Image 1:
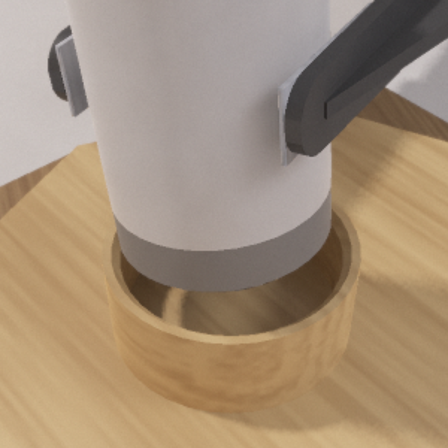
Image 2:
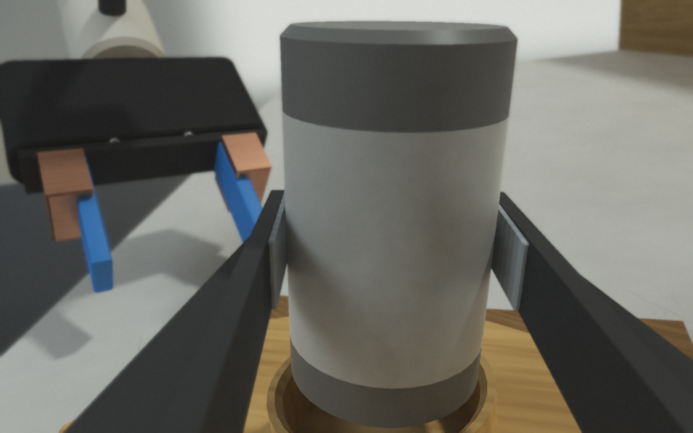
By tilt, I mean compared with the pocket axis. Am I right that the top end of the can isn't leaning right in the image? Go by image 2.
No
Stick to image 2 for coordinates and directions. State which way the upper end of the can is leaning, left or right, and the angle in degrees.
Right, 7 degrees
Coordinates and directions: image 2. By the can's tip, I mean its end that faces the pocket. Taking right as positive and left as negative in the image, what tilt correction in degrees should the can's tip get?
7°
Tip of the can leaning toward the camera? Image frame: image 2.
No
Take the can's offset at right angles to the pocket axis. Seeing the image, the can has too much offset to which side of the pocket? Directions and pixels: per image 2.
The right
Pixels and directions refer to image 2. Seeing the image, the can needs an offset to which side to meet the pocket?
The left
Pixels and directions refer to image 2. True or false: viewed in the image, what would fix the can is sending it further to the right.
False
